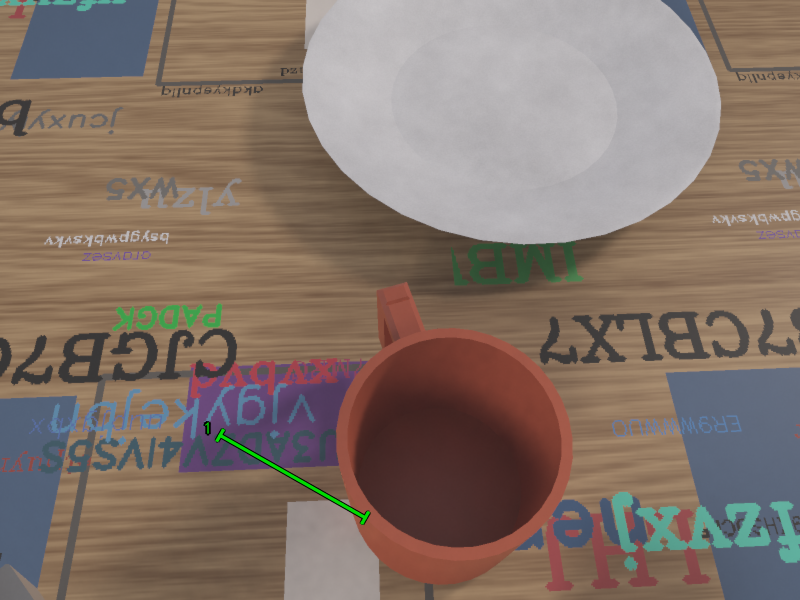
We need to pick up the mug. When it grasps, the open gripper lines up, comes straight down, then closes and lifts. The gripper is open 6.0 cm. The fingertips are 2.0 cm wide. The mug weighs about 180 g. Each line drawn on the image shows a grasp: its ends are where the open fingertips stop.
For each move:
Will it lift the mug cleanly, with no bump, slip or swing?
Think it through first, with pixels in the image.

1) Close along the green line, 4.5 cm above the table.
Open fingertips: [220, 435] and [365, 517]
Way in: a finger hits the mug at [364, 494].
Answer: No.
